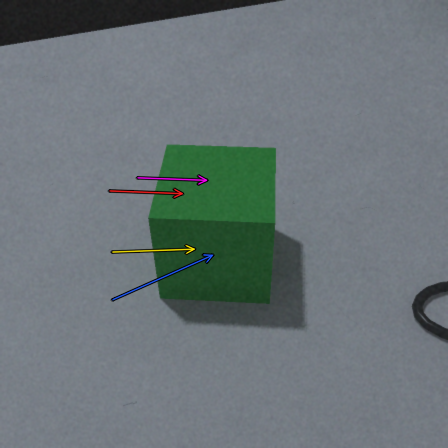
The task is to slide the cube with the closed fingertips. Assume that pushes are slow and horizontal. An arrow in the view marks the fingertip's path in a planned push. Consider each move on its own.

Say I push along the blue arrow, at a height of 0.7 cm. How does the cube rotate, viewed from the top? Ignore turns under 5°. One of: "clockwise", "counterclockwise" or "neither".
counterclockwise

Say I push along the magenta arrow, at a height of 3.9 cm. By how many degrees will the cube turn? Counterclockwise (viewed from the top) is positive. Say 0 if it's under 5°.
-33
